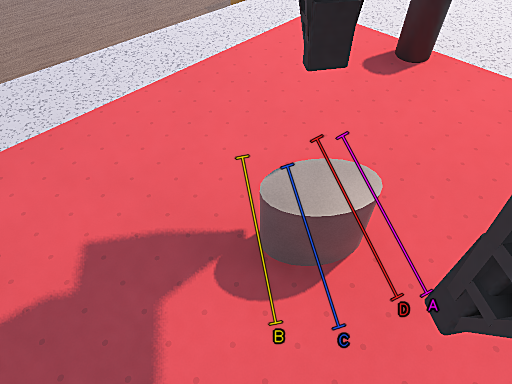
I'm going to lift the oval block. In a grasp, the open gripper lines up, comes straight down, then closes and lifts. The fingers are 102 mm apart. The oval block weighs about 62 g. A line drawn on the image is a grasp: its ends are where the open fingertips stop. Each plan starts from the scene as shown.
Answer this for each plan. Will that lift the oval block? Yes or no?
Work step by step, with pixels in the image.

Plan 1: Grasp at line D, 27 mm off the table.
Open fingertips: [316, 138] and [397, 297]
Way in: clear.
The fingers overlap it by 17 mm from their tips.
Width at the pads: 33 mm
Once gripped, the pads press on it about 15° from head-on.
Weight: about 62 g
Center of mass: [315, 213], 17 mm horizontally from the middle of where it's gripped
The pads can hold that.
Answer: Yes

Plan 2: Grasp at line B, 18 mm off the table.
Open fingertips: [242, 157] and [275, 322]
Way in: clear.
The fingers overlap it by 26 mm from their tips.
They meet a corner or a slope.
That's too steep for friction to hold.
Answer: No

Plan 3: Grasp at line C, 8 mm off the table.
Open fingertips: [287, 166] and [338, 326]
Way in: clear.
The fingers overlap it by 35 mm from their tips.
Width at the pads: 34 mm
Once gripped, the pads press on it head-on.
Weight: about 62 g
Center of mass: [315, 213], 3 mm horizontally from the middle of where it's gripped
The pads can hold that.
Answer: Yes
